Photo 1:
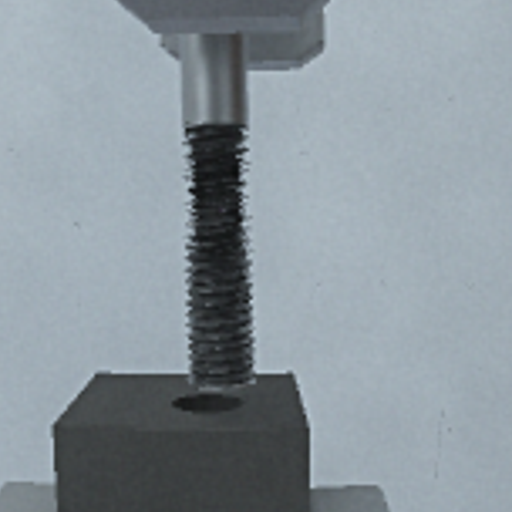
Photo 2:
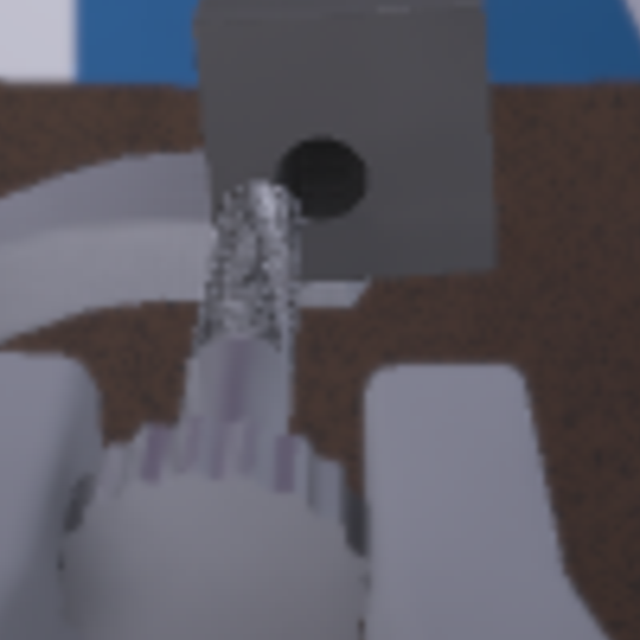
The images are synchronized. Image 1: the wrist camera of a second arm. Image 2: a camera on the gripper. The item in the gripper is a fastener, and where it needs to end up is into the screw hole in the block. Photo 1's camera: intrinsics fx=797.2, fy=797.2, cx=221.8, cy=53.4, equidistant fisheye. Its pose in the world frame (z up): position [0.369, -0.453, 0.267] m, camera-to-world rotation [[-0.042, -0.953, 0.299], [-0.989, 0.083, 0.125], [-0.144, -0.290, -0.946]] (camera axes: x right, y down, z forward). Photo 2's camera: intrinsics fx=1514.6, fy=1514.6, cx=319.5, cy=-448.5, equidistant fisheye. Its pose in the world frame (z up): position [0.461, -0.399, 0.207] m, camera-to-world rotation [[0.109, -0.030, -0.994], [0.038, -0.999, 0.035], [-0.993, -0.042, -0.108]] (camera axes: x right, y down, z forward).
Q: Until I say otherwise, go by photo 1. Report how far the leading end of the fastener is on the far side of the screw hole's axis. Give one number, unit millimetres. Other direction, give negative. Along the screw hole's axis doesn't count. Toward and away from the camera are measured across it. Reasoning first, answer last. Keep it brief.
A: Photo 1: tip at (221, 383), screw hole at (207, 403)
Photo 2: tip at (260, 217), screw hole at (321, 179)
Let g be the gap along the axis, d the offset away from photo 1's camera, and s the offset to the right in photo 1
s ≈ 1.3 mm
In photo 1 it looks 1.7 mm out along the axis: 0.97 g + 0.26 d = 1.7
In photo 2 it looks -4.1 mm across the axis (right is positive): 0.99 d + 0.14 s = -4.1
Solving: g = 2.9 mm, d = -4.3 mm
Final answer: -4.3

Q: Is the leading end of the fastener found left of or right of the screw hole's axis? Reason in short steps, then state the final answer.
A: Tip at (221, 383), screw hole at (207, 403)
Gap along the axis ≈ 2.9 mm
Pushed straight in, it lands at (222, 415)
Its miss has a component of 14.3 px right
Scale that way ≈ 11.32 px/mm
Offset = 14.3 / 11.32 = 1.3 mm
Final answer: Right
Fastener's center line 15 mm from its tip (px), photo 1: (217, 211)
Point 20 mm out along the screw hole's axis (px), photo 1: (204, 187)
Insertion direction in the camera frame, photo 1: [0.01, 0.98, -0.17]
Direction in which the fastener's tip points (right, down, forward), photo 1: [0.03, 0.98, -0.17]
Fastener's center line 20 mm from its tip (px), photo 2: (242, 358)
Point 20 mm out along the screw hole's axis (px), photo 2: (317, 314)
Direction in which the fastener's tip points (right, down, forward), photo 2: [0.02, 0.00, 1.00]
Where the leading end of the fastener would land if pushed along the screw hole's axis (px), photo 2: (262, 200)

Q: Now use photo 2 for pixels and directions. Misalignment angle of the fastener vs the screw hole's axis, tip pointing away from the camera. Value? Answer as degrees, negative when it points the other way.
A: 1
